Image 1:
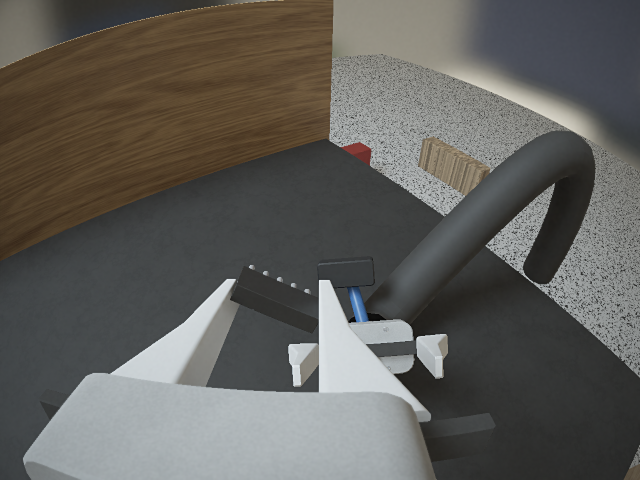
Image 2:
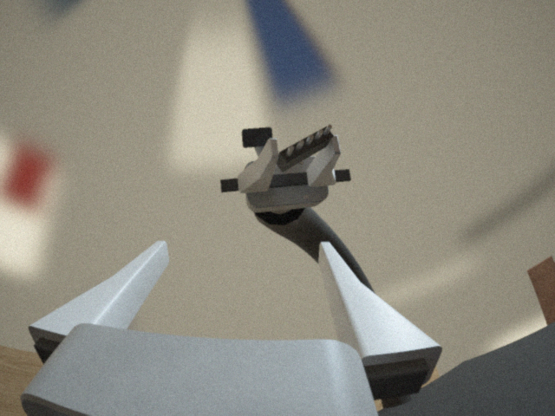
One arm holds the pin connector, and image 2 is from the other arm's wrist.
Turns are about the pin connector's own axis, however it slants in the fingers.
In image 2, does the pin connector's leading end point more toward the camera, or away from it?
Toward
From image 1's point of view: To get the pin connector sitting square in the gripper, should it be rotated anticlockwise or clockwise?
Anticlockwise
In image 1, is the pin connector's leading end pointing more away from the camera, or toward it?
Away
